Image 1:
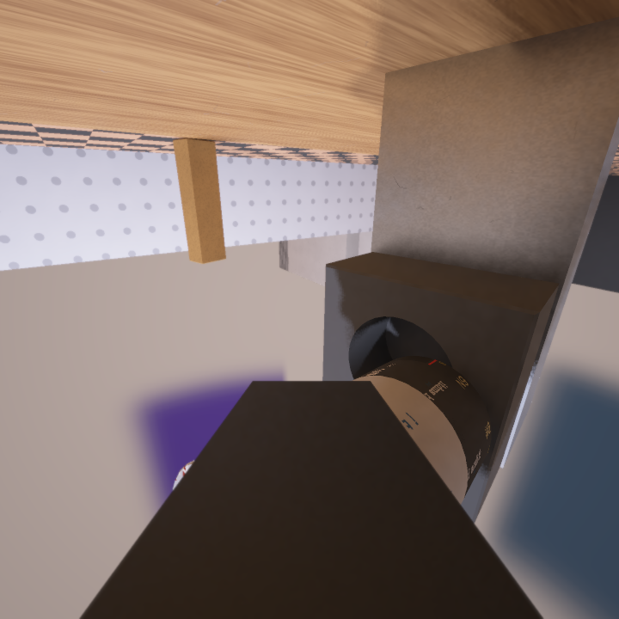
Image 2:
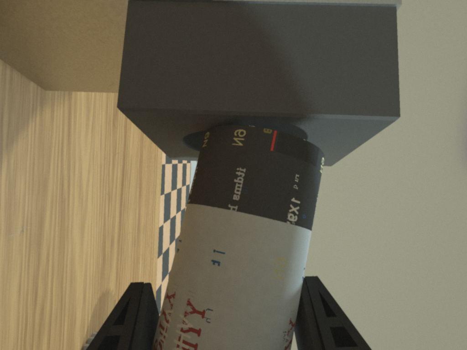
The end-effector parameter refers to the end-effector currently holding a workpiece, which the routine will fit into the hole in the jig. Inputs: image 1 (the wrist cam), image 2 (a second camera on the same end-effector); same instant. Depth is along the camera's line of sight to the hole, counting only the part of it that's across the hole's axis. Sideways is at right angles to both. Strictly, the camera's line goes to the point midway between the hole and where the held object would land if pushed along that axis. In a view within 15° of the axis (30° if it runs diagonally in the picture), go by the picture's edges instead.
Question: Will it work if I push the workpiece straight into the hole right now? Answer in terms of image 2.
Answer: Not yet. Tilt the workpiece's tail end 9.7° right, pivoting on its tip. Shift the workpiece 7.7 mm left and 10.4 mm farther from the camera. Then guide it straight in.

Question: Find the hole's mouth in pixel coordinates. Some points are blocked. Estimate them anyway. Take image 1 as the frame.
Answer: [395, 372]

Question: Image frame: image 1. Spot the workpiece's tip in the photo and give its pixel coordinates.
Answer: [422, 415]

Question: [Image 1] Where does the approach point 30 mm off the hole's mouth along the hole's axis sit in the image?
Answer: [328, 426]

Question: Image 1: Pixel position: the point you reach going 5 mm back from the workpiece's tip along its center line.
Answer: [415, 422]

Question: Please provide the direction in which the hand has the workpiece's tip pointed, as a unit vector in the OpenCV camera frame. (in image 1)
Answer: [0.65, -0.12, 0.75]

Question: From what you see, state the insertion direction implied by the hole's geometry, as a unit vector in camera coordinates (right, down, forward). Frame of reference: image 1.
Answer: [0.68, -0.27, 0.68]

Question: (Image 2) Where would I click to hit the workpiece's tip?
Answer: [263, 146]

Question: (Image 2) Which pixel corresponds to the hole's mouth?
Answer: [236, 145]

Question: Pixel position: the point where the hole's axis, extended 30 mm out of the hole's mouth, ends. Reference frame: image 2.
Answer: [232, 244]

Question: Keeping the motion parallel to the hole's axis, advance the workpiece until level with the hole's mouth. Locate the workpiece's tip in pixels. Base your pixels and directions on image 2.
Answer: [263, 136]

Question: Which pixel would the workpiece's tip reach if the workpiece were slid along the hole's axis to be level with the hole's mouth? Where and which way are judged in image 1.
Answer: [427, 410]

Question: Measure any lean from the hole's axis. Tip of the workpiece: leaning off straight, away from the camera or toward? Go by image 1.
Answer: Away

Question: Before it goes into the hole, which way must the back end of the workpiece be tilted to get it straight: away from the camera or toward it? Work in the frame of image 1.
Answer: The back end must be tilted 9.1° away from the camera.
